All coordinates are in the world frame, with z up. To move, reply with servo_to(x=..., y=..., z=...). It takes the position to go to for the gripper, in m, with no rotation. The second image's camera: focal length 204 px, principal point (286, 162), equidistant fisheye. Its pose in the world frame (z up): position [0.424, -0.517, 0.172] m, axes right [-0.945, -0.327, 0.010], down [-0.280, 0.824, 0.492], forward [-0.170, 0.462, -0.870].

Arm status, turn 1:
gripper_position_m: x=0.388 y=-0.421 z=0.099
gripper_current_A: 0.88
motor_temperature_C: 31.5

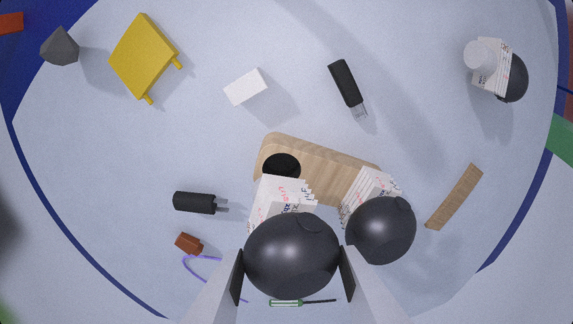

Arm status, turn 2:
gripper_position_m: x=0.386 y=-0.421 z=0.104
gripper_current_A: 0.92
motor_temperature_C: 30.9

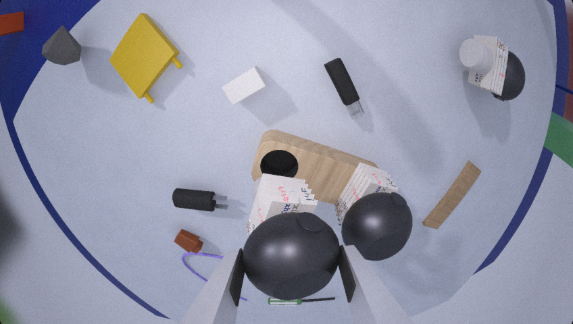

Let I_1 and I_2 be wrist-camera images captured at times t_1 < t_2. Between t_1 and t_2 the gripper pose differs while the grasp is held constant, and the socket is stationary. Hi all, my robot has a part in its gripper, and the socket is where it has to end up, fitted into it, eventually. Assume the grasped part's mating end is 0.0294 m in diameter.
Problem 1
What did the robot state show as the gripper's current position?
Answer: x=0.386 y=-0.421 z=0.104
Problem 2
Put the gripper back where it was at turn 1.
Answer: servo_to(x=0.388, y=-0.421, z=0.099)
